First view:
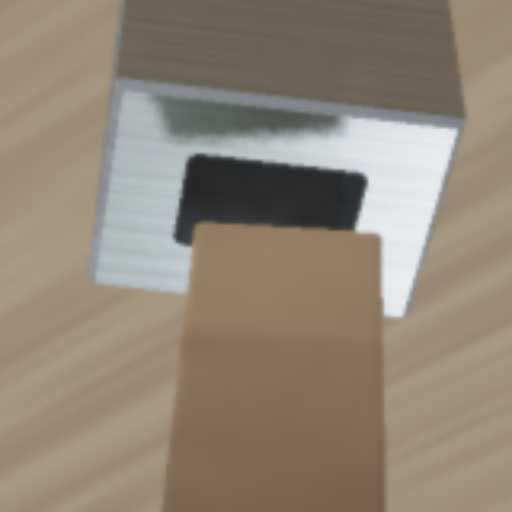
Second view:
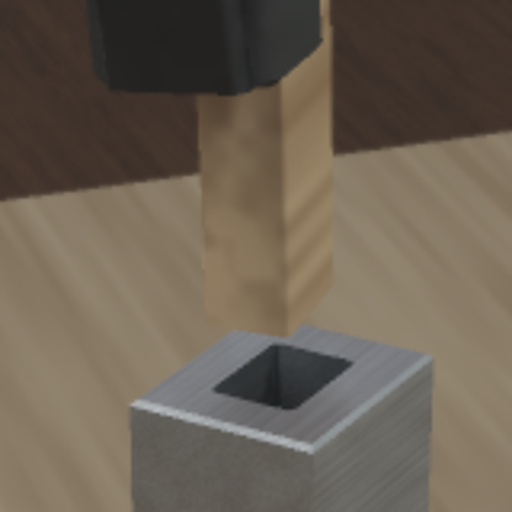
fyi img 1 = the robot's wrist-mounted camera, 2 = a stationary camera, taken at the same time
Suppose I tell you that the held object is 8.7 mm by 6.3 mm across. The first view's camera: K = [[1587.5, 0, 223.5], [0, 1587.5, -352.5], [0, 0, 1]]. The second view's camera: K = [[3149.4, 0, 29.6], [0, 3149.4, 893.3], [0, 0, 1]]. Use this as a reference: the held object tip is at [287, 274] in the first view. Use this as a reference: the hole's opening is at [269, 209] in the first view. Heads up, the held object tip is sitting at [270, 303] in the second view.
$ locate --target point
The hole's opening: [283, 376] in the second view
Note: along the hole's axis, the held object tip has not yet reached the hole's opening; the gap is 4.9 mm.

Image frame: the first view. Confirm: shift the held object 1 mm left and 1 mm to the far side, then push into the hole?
No. Tilt the held object's tail end 3° right, pivoting on its tip. Turn it 8° clockwise, as seen from its tail end. Then make that move, and guide it straight in.
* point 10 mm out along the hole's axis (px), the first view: [269, 389]
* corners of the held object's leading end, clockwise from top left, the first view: [194, 221], [382, 232], [377, 324], [196, 313]
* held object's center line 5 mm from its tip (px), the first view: [282, 368]
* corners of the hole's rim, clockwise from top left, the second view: [208, 390], [275, 342], [357, 362], [292, 412]
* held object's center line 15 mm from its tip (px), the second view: [265, 99]
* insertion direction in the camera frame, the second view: [0.04, 0.82, 0.57]
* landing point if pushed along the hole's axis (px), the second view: [270, 368]
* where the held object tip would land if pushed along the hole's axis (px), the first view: [285, 190]
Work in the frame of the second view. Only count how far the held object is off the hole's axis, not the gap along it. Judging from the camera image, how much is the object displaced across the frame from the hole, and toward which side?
1 mm toward the left
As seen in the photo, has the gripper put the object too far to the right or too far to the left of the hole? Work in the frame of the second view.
It has put it too far to the left.
